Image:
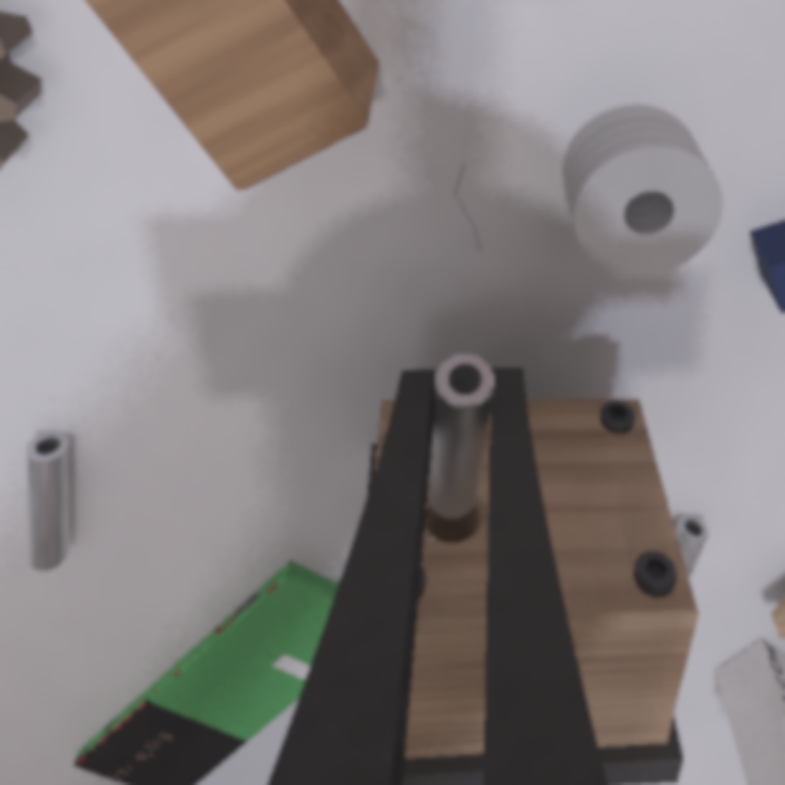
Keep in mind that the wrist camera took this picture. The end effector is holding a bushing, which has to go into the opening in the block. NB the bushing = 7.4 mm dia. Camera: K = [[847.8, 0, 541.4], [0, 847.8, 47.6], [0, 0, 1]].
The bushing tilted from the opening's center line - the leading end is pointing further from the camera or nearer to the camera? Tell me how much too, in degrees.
15.8° further
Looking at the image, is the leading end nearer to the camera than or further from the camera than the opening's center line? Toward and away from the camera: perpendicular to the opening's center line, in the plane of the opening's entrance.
Nearer
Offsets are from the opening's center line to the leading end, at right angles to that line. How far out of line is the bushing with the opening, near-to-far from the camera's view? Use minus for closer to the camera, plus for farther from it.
-4 mm
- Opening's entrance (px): (452, 514)
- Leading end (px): (452, 492)
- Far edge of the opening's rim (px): (454, 490)
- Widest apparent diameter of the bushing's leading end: 51 px
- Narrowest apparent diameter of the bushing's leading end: 49 px
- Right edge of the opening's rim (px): (480, 515)
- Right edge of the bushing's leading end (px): (477, 493)
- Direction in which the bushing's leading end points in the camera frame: [-0.11, 0.78, 0.61]
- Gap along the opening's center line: 0.9 cm
